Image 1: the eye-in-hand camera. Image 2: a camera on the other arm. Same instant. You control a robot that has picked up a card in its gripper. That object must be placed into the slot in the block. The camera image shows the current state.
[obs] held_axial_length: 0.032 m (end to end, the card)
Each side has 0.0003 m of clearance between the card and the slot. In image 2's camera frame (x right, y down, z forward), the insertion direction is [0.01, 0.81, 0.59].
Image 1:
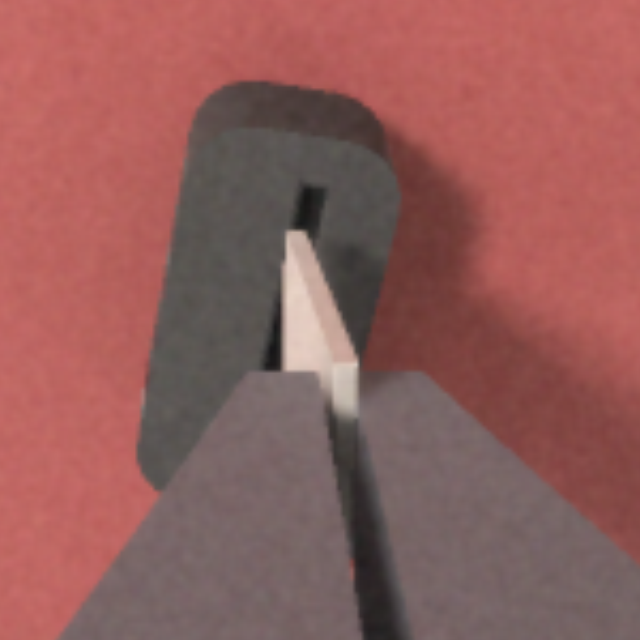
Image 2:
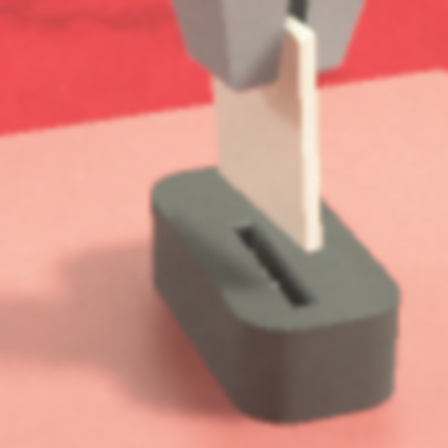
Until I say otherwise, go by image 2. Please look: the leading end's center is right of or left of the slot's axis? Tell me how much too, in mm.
0.6 mm left

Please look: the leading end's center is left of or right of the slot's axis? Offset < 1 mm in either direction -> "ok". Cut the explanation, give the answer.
ok

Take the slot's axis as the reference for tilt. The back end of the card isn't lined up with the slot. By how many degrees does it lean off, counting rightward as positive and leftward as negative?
-3°

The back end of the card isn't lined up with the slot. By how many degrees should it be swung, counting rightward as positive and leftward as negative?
+3°

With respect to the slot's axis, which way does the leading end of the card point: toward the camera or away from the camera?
Away

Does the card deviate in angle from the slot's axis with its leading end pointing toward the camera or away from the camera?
Away

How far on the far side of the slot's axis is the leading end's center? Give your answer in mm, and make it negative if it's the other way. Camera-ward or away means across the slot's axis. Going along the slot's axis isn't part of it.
1.6

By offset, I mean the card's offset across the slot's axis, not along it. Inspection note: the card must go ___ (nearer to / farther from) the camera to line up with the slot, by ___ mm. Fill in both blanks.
Nearer to, 1.6 mm

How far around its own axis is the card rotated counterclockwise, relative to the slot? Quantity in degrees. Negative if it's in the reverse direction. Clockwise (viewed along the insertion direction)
10

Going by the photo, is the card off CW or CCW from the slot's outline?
It's off 10° CCW.
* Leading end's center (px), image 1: (293, 333)
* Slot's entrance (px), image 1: (294, 288)
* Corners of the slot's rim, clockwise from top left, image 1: (303, 187), (327, 191), (285, 381), (262, 378)
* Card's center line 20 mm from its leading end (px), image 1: (322, 420)
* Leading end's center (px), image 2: (268, 209)
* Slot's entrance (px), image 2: (271, 262)
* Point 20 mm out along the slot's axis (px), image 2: (274, 129)
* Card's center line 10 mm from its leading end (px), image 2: (264, 147)
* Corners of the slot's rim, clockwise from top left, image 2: (232, 225), (249, 222), (313, 301), (294, 305)
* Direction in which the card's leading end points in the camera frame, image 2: [0.07, 0.73, 0.68]
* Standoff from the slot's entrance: 7.3 mm
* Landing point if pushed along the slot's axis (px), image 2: (267, 256)
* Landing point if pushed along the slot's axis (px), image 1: (291, 301)
